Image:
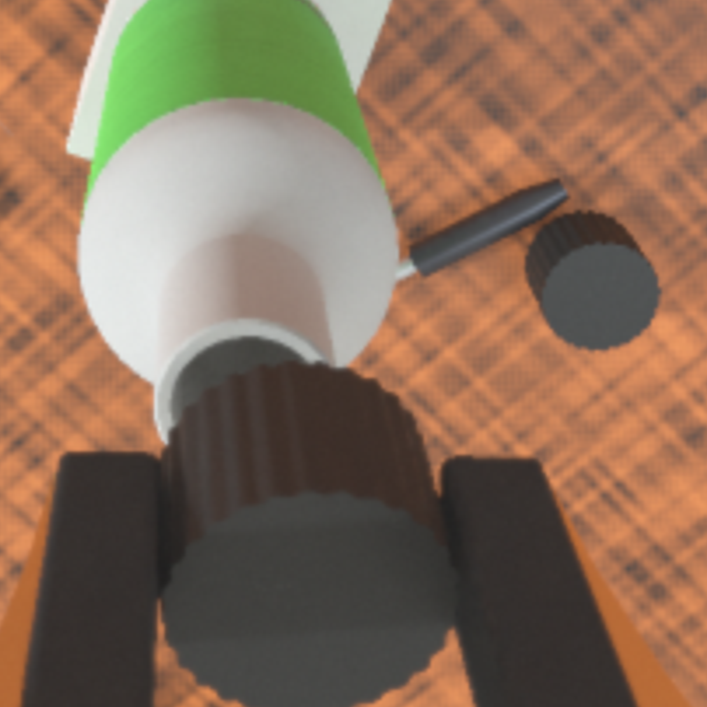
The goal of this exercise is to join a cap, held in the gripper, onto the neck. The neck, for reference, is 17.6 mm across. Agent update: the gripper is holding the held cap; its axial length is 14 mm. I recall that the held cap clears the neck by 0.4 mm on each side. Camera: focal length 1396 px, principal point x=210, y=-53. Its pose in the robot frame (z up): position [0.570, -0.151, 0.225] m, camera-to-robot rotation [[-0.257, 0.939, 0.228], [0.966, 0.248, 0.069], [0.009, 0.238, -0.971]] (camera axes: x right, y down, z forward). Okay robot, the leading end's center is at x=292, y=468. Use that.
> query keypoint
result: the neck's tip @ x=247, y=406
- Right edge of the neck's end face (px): x=341, y=398
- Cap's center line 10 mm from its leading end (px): x=305, y=563
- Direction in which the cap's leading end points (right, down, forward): [-0.04, -0.38, 0.92]
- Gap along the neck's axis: 13.9 mm
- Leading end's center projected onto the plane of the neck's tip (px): x=282, y=378
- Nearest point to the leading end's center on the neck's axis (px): x=253, y=499
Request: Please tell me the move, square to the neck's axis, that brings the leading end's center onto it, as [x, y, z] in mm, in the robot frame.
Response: [3.6, -2.4, 0.0]
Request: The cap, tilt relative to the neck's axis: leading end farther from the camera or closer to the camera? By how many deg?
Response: 8.7° closer
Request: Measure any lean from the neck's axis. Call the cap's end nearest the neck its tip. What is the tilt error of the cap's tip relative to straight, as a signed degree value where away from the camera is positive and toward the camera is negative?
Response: -8.7°
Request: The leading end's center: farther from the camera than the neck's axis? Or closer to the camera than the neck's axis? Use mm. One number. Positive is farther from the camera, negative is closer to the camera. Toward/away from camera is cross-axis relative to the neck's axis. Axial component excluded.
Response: -2.6
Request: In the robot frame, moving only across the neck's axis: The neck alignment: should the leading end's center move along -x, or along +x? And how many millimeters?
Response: 3.6 mm +x
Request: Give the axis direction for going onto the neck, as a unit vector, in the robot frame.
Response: [0.00, 0.00, -1.00]
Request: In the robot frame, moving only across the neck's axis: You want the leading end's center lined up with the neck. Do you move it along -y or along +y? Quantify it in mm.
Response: 2.4 mm -y
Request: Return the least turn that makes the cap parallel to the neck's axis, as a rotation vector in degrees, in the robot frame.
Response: [4, -8, 0]
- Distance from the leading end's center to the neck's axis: 4.3 mm
